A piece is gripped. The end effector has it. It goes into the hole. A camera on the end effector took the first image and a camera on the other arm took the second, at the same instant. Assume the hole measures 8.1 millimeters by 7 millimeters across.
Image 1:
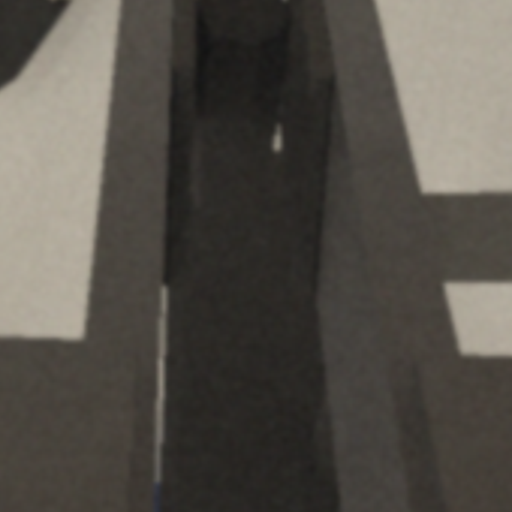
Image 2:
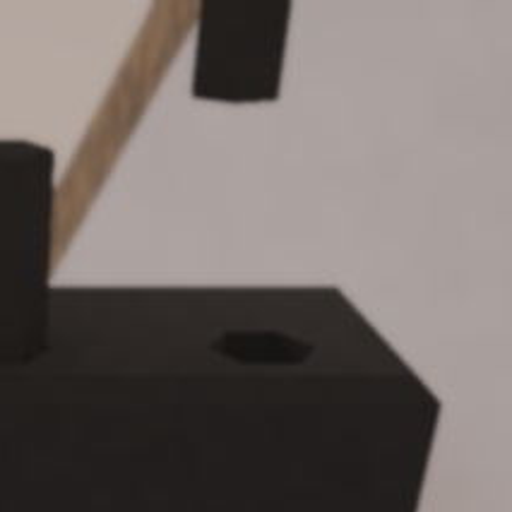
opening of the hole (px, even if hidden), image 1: (343, 247)
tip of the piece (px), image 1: (225, 182)
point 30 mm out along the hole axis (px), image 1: (384, 85)
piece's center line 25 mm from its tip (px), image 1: (240, 23)
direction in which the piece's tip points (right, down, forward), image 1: [0.00, 0.58, 0.82]
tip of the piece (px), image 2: (233, 96)
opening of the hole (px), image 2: (262, 347)
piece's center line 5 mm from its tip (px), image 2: (242, 24)
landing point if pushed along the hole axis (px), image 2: (209, 297)
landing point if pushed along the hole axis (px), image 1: (218, 259)

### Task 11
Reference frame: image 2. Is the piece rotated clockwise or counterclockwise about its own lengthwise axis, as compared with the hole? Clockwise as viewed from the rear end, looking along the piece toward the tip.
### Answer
counterclockwise

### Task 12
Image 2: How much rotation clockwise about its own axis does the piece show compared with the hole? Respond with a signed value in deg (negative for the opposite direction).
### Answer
-20

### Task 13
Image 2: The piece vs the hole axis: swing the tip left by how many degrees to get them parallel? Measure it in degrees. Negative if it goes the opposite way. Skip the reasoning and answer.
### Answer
0

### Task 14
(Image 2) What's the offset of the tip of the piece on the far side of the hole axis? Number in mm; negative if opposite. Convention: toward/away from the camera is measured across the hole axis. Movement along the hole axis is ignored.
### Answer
11

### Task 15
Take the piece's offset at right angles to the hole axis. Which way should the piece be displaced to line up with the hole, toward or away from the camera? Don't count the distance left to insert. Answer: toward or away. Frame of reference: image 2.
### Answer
toward

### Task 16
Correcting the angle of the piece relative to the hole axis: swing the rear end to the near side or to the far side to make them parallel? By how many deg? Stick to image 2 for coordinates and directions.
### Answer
0 degrees

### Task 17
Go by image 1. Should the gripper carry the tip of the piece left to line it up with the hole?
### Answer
no
